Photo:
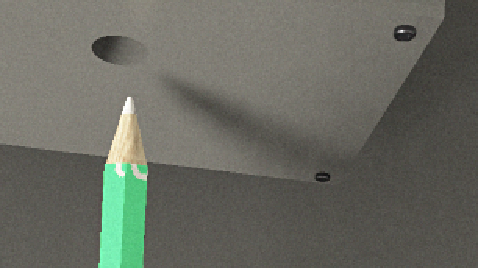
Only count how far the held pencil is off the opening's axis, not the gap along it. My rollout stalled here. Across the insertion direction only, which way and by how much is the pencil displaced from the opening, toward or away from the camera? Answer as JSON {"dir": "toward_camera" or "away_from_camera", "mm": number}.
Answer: {"dir": "away_from_camera", "mm": 3}

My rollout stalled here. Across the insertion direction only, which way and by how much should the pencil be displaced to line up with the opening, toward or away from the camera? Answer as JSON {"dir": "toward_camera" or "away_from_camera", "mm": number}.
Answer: {"dir": "toward_camera", "mm": 3}

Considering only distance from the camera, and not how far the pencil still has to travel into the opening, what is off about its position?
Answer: It is too far from the camera

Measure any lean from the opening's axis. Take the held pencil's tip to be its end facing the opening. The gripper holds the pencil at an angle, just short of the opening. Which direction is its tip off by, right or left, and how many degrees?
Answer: Left, 5 degrees

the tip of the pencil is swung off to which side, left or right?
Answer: left

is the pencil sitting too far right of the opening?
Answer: yes

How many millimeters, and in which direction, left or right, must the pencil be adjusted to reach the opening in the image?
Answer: 3 mm, left

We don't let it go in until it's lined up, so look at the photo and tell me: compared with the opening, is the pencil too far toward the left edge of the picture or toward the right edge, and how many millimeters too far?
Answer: Toward the right edge, 3 mm

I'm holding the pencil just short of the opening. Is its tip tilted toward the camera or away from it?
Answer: Toward the camera.

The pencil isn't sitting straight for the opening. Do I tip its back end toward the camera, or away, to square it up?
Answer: Toward
